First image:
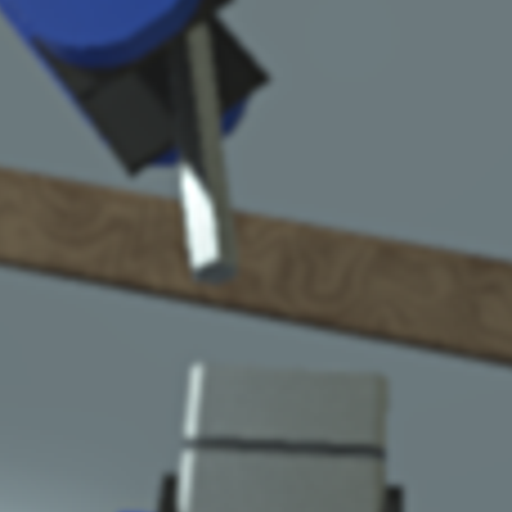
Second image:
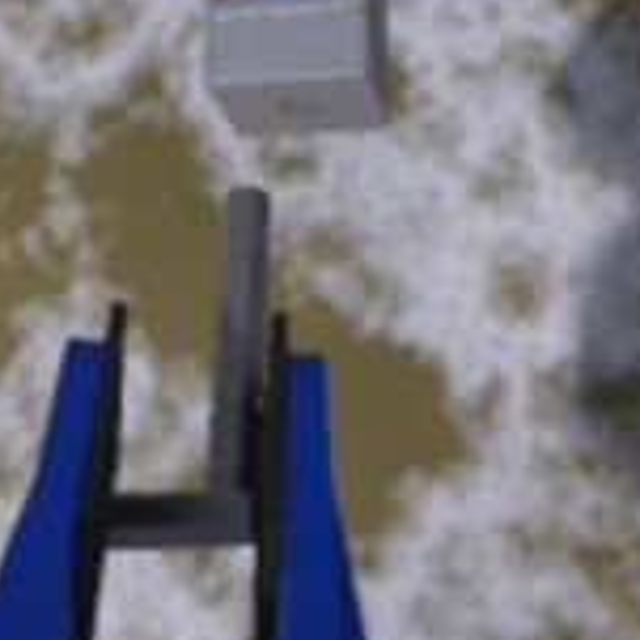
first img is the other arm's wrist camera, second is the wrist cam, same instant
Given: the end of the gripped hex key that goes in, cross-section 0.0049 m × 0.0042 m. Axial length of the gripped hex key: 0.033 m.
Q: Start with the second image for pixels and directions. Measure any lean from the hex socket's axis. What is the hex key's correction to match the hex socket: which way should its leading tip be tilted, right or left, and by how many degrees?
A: Left, 2.0 degrees
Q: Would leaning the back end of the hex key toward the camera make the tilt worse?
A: Yes
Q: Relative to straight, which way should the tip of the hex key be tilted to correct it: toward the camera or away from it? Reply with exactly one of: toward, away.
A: toward
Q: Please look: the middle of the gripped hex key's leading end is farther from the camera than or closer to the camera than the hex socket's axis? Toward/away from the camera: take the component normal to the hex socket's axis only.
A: Closer
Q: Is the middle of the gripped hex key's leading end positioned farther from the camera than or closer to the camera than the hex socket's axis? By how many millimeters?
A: 6.6 mm closer
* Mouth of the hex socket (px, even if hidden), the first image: (287, 410)
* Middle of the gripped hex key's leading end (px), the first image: (216, 274)
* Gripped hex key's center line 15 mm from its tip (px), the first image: (200, 143)
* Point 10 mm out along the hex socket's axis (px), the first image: (293, 312)
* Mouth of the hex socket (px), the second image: (300, 108)
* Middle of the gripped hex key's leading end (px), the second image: (248, 193)
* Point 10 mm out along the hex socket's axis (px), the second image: (300, 199)
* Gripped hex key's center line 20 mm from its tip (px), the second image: (235, 394)
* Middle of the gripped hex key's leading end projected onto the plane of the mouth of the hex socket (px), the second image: (250, 85)
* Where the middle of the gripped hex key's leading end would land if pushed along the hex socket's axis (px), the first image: (205, 386)
